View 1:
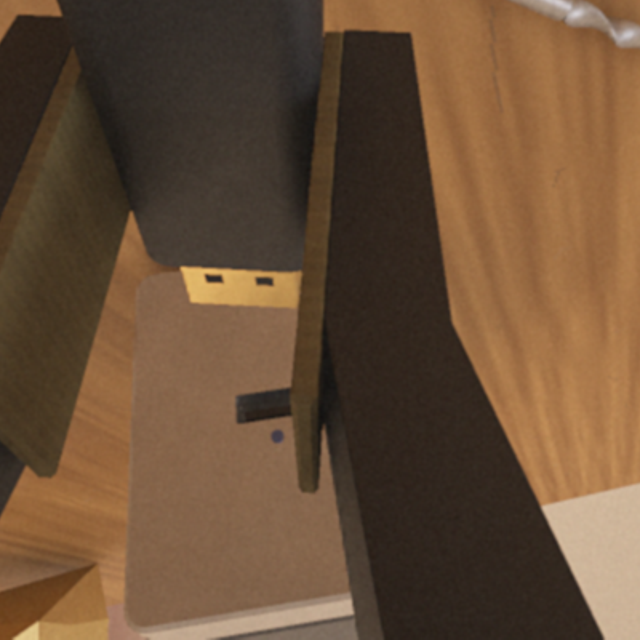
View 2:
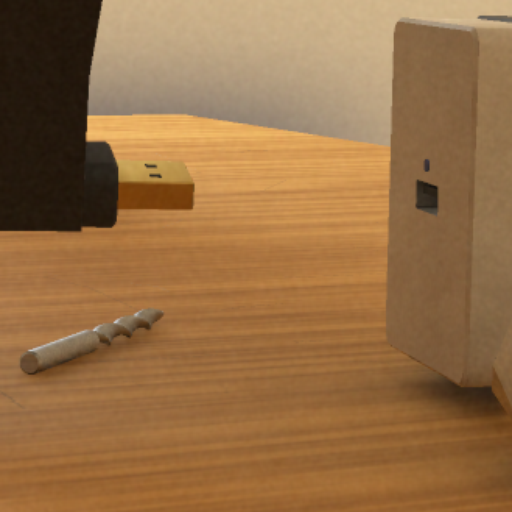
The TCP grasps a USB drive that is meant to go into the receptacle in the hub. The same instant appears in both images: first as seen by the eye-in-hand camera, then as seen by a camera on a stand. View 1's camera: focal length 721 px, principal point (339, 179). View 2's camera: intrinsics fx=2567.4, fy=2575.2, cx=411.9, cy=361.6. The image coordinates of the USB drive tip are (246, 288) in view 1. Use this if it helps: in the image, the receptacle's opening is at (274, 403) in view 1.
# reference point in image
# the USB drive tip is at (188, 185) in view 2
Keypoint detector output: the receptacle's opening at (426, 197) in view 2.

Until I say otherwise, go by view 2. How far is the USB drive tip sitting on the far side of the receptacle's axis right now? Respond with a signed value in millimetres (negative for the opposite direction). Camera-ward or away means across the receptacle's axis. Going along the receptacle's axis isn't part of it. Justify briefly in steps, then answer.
View 2: tip at (188, 185), receptacle at (426, 197)
View 1: tip at (246, 288), receptacle at (274, 403)
Let g be the gap along the axis, d the offset away from view 2's camera, and s the offset downward in view 2
s ≈ -1.9 mm
In view 2 it looks 37.3 mm out along the axis: 0.96 g + 0.29 d = 37.3
In view 1 it looks 0.6 mm across the axis (right is positive): 1.0 d + 0.09 s = 0.6
Solving: g = 38.6 mm, d = 0.8 mm
Final answer: 0.8
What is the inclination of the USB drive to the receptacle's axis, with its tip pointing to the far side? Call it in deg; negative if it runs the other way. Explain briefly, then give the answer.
If it were straight, the USB drive would be seen about 78° from end-on
It's seen about 82° from end-on
Its back end leans 82 - 78 = 4° to the far side, so its tip points to the near side
Final answer: -4
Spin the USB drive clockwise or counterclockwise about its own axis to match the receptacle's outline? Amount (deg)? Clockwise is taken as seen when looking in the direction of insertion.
11° counterclockwise
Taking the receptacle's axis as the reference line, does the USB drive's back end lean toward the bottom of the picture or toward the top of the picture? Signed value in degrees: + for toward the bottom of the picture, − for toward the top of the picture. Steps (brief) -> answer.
Tip at (188, 185)
10 mm back along its center line: (125, 184)
If it were straight, that would be at (125, 185)
The difference has a component of 1.0 px toward the top of the picture
At about 6.46 px/mm, that's 1.0 / 6.46 = 0.2 mm
Its back end leans asin(0.2 / 10) = 1° that way, so its tip points toward the bottom of the picture
Final answer: -1
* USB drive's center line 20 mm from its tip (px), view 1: (228, 178)
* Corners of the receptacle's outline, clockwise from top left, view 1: (234, 395), (311, 383), (315, 412), (236, 424)
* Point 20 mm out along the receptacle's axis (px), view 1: (258, 347)
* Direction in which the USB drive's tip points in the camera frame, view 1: [-0.02, 0.62, 0.78]
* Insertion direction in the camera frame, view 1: [0.04, 0.62, 0.78]
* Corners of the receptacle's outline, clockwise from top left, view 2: (416, 179), (438, 186), (437, 216), (415, 208)
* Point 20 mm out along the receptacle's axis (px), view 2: (306, 197)
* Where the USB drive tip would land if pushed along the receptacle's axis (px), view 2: (425, 185)
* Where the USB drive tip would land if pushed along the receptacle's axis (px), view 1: (281, 414)
